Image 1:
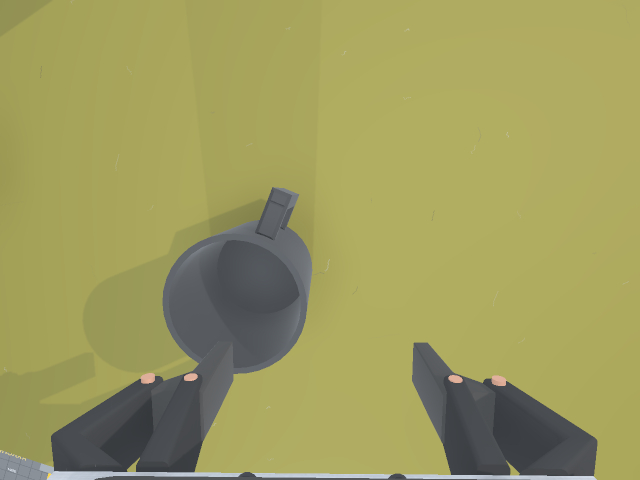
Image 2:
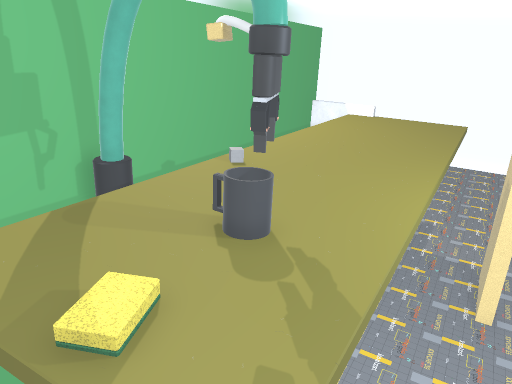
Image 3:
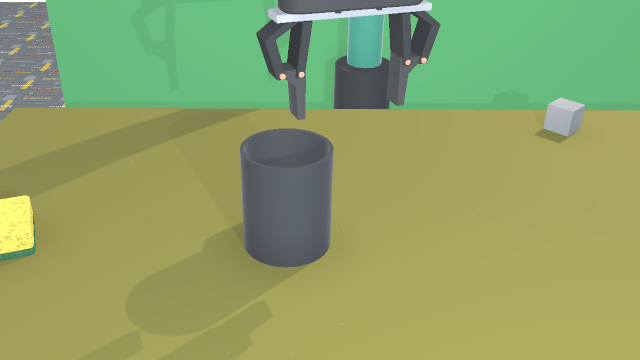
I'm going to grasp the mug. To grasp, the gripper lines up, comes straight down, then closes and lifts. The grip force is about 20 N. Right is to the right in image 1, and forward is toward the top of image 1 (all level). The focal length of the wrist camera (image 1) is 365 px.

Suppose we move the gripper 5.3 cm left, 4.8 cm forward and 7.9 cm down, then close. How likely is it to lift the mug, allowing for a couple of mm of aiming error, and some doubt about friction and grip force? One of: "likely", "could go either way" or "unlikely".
could go either way

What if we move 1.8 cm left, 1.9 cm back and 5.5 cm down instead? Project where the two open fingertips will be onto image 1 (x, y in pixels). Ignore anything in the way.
[226, 349] and [360, 349]

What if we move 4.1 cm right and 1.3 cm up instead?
[322, 375] and [518, 376]
